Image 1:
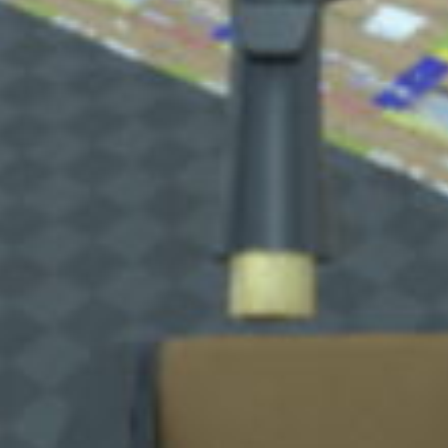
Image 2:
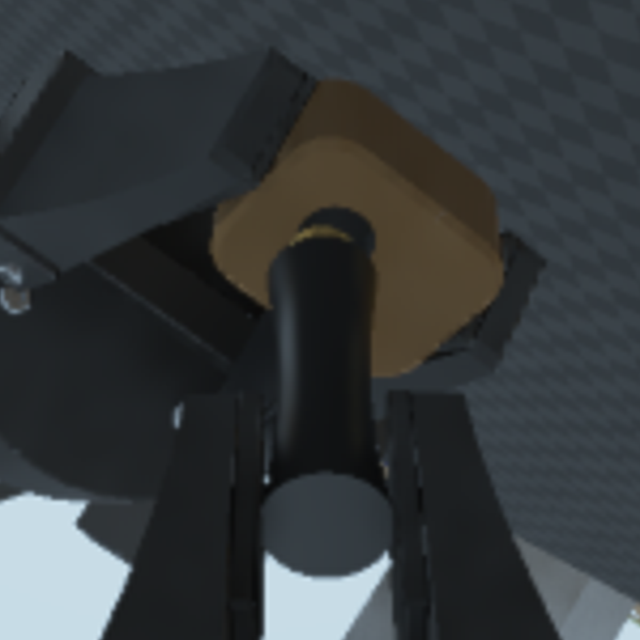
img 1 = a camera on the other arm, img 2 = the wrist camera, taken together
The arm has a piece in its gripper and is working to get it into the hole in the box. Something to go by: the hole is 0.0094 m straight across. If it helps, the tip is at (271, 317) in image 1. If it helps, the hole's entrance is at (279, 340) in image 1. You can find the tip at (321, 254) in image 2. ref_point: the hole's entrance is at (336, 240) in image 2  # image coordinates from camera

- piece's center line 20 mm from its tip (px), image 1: (274, 123)
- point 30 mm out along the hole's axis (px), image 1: (276, 51)
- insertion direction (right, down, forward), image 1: [0.01, 0.98, -0.19]
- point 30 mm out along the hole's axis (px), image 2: (327, 397)
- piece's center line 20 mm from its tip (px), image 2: (323, 354)
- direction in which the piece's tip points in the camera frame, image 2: [0.04, -0.46, 0.89]
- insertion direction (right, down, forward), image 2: [0.09, -0.47, 0.88]
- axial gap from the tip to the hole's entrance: 2.2 mm
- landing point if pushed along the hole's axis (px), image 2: (322, 244)
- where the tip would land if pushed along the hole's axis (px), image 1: (271, 339)

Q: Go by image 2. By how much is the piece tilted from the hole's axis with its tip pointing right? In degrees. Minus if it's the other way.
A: -3

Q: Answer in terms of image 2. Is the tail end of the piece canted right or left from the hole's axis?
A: right

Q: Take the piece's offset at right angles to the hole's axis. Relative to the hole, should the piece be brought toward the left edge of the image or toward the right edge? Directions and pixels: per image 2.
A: It should be brought toward the right edge.

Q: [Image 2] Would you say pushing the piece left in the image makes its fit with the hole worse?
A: Yes

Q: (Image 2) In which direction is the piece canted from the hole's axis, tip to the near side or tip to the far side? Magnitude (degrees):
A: far side, 1°
